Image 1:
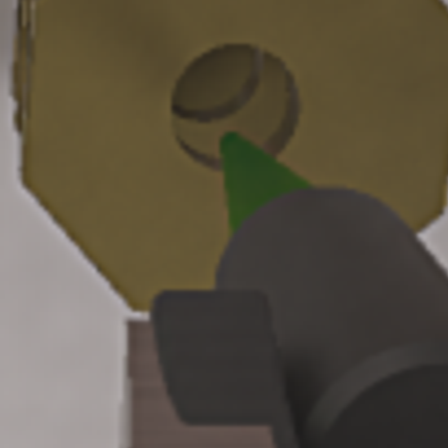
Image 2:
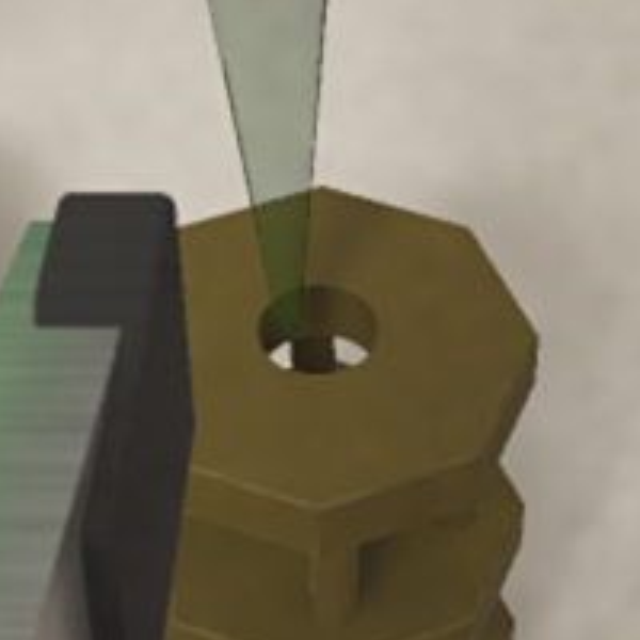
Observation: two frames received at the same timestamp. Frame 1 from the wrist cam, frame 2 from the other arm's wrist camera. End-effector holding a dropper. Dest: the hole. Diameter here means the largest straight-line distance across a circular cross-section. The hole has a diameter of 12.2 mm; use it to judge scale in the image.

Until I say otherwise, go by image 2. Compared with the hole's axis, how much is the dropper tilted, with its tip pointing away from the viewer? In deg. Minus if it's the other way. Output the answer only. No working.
1
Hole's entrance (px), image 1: [235, 108]
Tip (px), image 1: [231, 143]
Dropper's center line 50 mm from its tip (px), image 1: [318, 287]
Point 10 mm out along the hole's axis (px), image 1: [248, 127]
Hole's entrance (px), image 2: [317, 329]
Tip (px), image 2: [288, 328]
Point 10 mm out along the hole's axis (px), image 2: [316, 259]
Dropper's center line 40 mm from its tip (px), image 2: [269, 21]
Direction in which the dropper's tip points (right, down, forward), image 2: [-0.01, 0.66, 0.75]
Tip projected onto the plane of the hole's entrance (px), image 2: [289, 336]
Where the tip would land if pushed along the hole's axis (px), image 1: [230, 141]
